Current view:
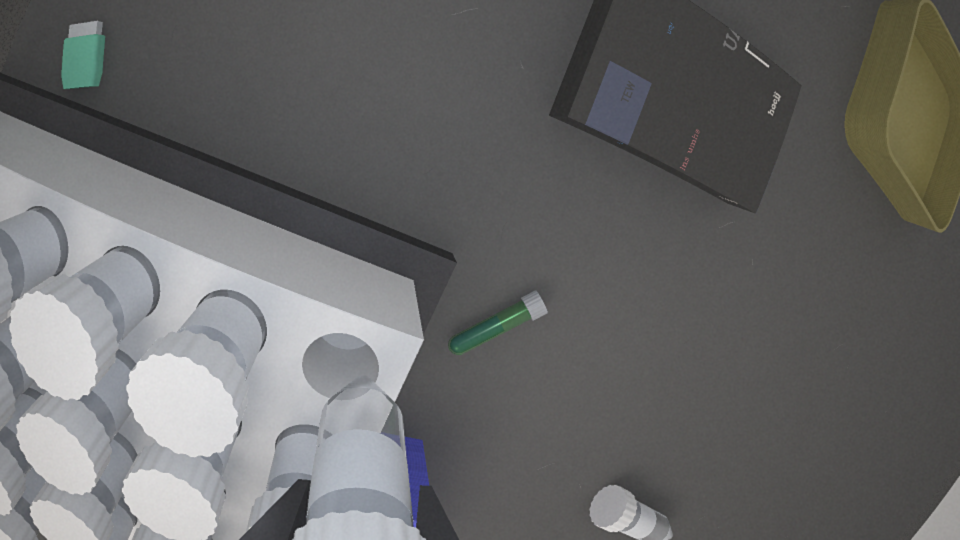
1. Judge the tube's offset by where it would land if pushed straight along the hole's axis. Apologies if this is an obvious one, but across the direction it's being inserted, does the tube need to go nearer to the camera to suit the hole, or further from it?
nearer

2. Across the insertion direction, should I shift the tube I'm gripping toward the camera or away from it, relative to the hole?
I should shift it toward the camera.

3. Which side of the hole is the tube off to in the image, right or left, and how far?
Right, 7.6 mm

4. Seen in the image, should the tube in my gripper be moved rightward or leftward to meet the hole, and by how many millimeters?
Leftward, 7.6 mm
